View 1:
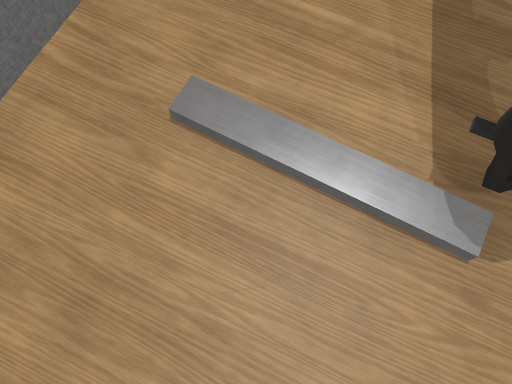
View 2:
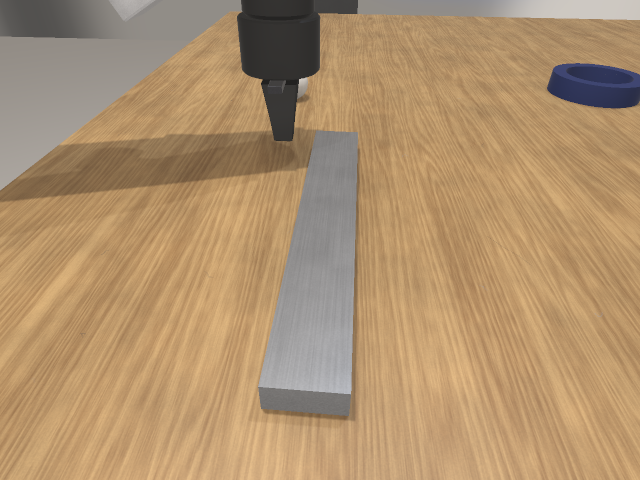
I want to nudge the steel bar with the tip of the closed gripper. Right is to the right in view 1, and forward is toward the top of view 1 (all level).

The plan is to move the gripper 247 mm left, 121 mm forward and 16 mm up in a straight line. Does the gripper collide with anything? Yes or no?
No
